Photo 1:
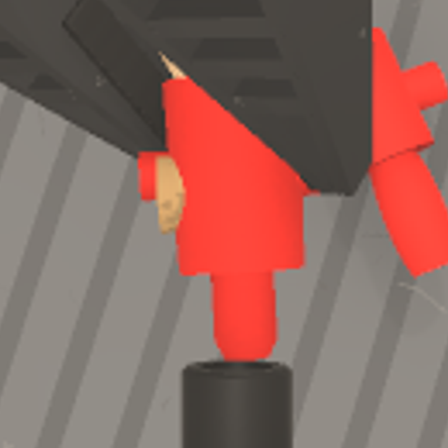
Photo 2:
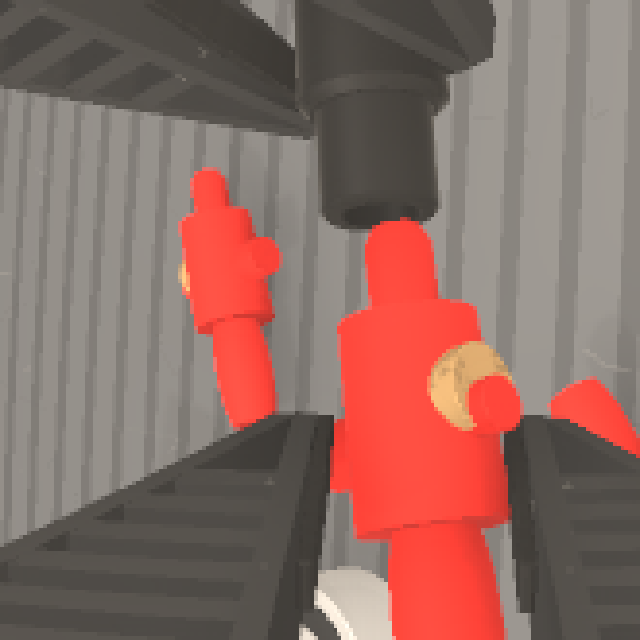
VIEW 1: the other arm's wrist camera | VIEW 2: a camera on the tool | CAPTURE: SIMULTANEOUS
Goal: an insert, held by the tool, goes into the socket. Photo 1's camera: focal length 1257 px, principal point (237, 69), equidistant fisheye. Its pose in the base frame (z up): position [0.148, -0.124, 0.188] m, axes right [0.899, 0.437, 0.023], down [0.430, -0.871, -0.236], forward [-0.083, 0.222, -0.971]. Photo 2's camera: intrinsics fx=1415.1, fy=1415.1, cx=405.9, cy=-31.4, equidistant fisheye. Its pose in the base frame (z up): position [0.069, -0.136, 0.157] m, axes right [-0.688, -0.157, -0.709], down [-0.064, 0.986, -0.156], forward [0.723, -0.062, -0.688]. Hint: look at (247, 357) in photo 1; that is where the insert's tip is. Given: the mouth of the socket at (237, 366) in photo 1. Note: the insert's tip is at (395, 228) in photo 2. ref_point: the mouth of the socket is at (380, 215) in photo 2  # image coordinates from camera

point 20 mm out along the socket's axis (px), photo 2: (396, 463)
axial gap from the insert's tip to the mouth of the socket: 0.000 m
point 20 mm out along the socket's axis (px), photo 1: (237, 136)

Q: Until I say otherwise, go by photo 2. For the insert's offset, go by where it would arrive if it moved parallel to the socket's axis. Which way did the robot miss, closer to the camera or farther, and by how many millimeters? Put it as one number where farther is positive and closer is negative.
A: +2 mm

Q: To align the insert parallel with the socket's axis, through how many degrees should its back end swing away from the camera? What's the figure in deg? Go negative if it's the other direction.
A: 1

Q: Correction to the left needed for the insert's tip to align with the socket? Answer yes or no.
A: yes

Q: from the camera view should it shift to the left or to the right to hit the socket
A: to the left
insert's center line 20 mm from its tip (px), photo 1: (233, 133)
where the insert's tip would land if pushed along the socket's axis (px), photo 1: (247, 362)

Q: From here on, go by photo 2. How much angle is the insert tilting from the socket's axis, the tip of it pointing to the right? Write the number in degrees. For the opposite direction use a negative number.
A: -3

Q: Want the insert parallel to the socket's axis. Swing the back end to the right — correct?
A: no
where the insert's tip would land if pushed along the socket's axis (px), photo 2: (395, 223)
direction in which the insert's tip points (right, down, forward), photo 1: [0.06, 0.99, -0.13]
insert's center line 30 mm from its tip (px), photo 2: (443, 595)

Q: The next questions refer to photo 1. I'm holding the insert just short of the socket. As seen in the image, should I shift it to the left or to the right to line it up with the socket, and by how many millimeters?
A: To the left, 1 mm

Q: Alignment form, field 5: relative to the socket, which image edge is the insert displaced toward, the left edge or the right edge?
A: Right edge
